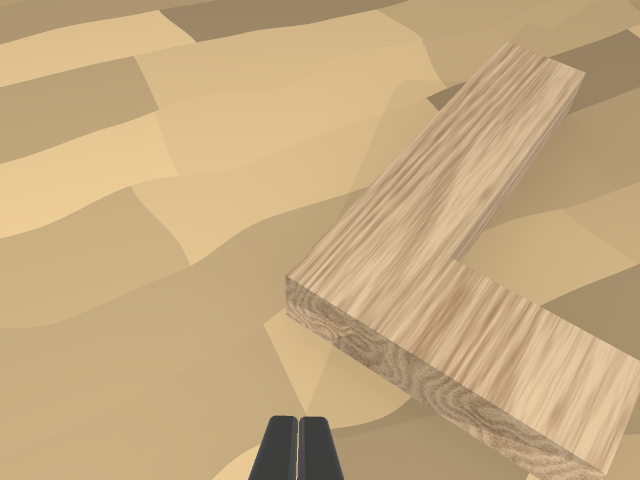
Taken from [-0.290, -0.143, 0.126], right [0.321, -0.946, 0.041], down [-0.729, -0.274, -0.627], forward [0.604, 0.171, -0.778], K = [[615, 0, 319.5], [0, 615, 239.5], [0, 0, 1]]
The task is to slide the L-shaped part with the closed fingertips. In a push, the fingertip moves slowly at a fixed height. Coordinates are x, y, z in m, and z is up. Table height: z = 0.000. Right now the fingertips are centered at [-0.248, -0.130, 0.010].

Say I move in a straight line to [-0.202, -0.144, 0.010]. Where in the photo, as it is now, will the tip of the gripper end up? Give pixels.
[421, 279]

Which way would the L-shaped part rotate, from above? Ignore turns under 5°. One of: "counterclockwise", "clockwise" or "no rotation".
no rotation
